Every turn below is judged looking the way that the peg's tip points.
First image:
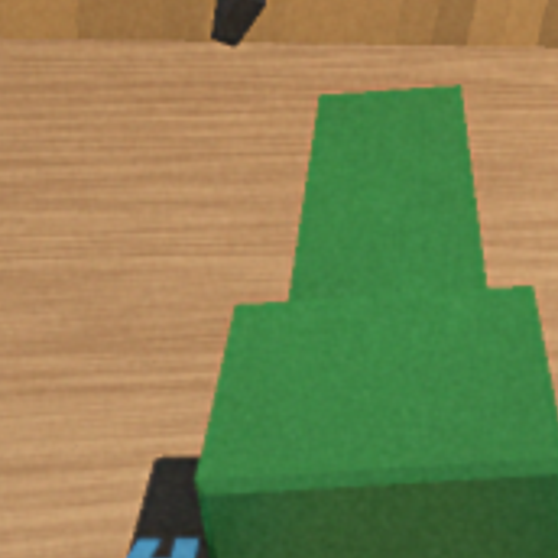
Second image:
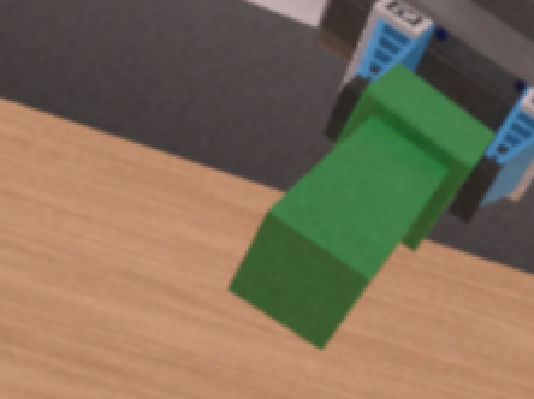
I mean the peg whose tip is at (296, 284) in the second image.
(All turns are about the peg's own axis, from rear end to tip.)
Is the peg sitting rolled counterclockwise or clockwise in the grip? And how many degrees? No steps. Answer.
Counterclockwise, 5 degrees

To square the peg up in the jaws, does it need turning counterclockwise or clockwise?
Clockwise

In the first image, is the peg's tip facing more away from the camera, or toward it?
Away
